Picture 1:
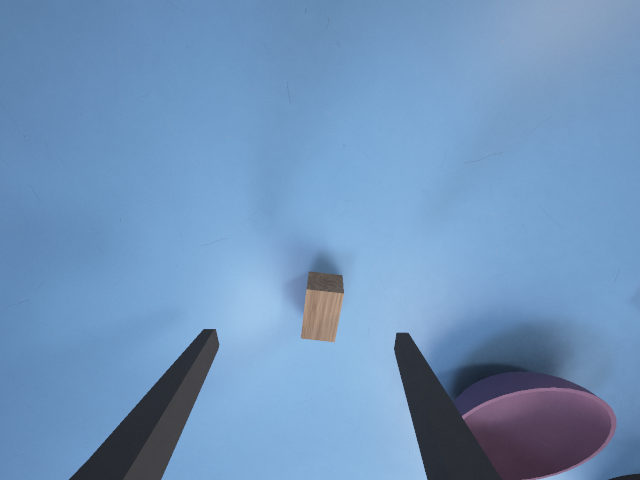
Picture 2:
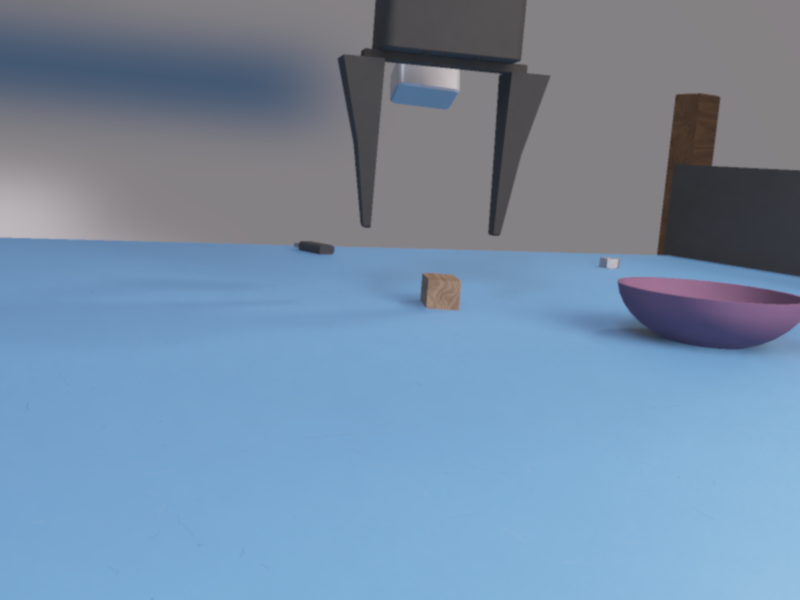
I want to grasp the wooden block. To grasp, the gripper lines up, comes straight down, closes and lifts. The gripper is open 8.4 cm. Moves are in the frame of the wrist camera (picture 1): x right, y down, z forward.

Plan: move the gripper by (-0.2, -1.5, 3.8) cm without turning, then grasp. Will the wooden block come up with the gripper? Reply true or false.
true

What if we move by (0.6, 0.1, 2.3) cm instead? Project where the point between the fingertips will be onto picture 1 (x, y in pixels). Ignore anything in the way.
(318, 324)
